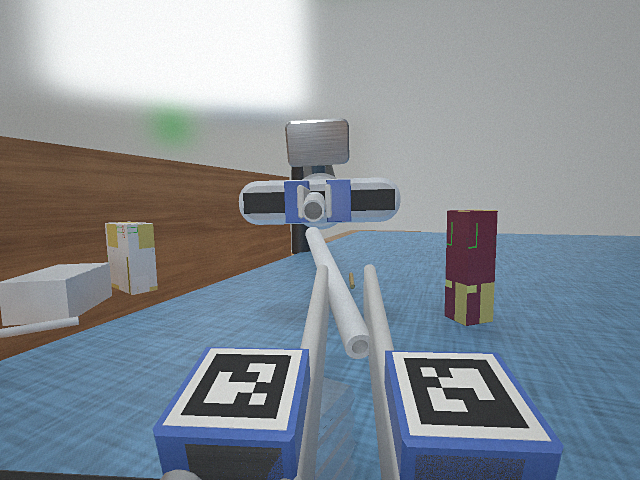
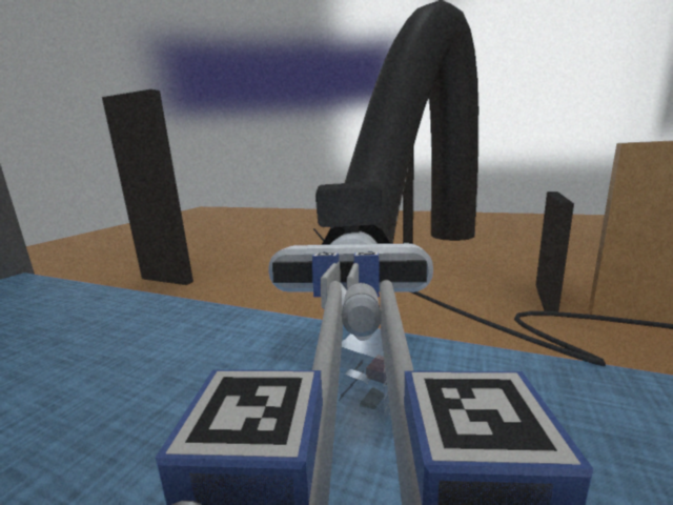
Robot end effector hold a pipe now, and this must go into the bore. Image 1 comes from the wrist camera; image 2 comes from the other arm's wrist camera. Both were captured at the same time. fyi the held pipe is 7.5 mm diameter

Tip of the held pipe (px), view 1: (312, 233)
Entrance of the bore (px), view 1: (313, 210)
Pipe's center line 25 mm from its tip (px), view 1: (320, 251)
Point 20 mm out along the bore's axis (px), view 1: (311, 220)
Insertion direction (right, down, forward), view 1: [0.03, -0.30, 0.95]
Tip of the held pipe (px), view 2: (363, 330)
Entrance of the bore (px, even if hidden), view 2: (361, 299)
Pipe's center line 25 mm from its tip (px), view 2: (352, 313)
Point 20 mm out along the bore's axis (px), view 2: (360, 287)
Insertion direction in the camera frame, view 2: [-0.07, 0.09, -0.99]
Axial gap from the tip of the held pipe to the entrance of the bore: 0.8 mm
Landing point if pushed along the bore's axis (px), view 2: (363, 331)
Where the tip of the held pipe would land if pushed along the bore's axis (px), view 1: (312, 233)
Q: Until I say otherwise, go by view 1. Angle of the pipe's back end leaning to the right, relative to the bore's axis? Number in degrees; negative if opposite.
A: +10
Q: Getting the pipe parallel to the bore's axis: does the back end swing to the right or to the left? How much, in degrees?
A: Left, 10°
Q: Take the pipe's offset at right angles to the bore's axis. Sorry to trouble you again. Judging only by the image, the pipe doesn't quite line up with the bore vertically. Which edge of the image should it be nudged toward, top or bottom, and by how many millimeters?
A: Top, 11.7 mm
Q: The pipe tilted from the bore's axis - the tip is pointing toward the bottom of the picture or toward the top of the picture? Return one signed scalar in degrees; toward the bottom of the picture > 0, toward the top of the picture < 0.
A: -1
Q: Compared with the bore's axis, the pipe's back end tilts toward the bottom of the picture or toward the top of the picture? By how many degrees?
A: Down, 1°
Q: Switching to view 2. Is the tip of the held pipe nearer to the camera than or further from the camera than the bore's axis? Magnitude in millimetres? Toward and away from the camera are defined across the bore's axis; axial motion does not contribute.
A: Further, 11.7 mm
